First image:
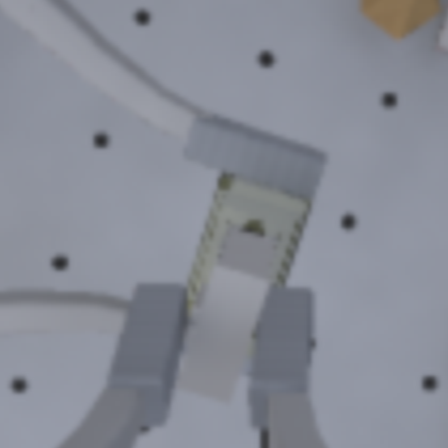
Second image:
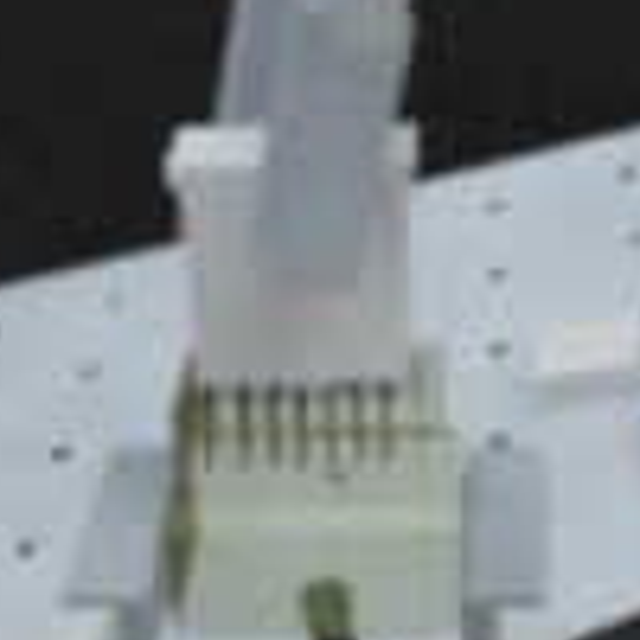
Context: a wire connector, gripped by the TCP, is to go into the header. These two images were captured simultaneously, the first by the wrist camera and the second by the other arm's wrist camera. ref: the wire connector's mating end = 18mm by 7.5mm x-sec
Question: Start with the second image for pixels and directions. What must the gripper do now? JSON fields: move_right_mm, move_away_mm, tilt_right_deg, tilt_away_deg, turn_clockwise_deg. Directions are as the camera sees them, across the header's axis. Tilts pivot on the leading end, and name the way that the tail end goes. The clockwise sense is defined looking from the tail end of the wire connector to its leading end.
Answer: {"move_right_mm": 0.3, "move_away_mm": -0.1, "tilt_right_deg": 0, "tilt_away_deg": 0, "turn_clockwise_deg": 0}
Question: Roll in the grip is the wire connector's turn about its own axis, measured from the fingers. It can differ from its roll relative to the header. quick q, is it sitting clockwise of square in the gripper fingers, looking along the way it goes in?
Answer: yes
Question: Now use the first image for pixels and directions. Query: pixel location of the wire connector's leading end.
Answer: (236, 285)
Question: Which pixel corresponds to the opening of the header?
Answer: (236, 283)
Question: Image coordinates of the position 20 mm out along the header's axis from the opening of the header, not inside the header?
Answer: (222, 331)
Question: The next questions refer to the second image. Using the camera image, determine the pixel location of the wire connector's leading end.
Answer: (307, 363)
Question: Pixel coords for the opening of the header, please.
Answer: (312, 377)
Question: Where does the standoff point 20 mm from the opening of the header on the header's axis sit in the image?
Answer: (299, 168)
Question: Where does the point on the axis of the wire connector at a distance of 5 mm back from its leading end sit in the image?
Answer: (304, 312)
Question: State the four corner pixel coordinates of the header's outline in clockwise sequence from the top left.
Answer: (211, 354), (421, 352), (418, 401), (199, 403)
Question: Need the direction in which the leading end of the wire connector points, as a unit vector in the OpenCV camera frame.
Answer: [0.00, 0.88, 0.48]
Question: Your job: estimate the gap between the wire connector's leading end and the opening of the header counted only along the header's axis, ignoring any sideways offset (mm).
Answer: 1.4 mm
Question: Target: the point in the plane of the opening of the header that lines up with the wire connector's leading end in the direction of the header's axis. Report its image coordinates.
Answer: (308, 377)
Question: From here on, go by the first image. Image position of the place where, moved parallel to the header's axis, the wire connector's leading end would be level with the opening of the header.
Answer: (237, 282)
